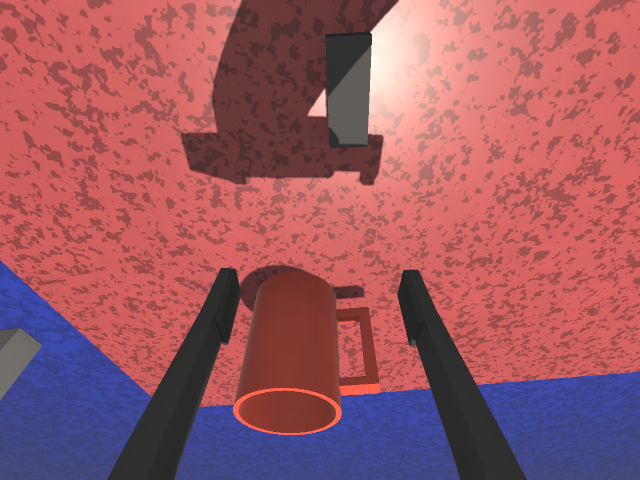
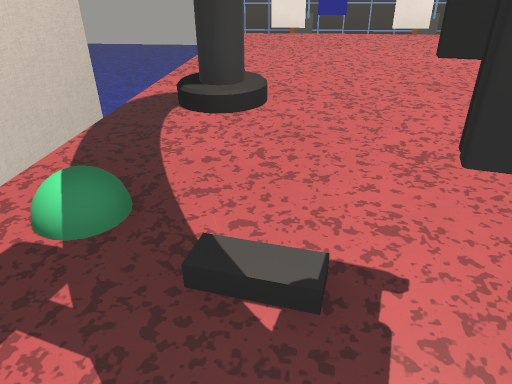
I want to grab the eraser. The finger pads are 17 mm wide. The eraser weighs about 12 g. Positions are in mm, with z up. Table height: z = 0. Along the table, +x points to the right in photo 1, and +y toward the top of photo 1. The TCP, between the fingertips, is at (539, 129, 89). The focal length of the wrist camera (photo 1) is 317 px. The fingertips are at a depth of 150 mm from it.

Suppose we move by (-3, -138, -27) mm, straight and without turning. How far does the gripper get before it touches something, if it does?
About 81 mm
